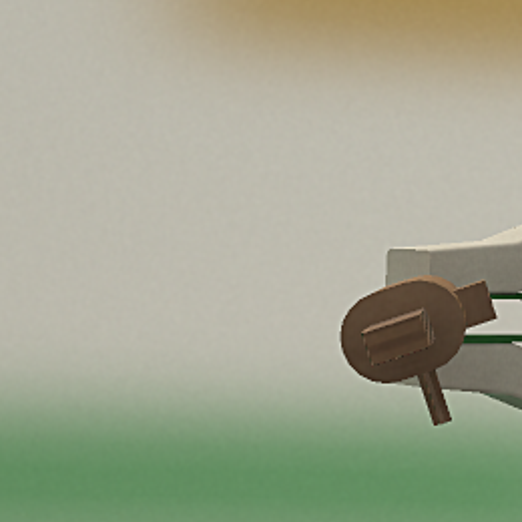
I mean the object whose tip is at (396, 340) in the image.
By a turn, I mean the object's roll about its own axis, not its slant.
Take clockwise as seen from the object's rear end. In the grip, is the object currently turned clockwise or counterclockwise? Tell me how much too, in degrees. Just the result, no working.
Clockwise, 20°
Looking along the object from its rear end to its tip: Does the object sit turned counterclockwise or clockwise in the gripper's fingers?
Clockwise
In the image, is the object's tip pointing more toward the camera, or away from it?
Toward
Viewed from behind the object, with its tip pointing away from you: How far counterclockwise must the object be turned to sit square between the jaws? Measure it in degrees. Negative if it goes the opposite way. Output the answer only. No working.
20
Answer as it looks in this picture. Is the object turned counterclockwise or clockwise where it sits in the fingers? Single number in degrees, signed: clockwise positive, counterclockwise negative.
-20
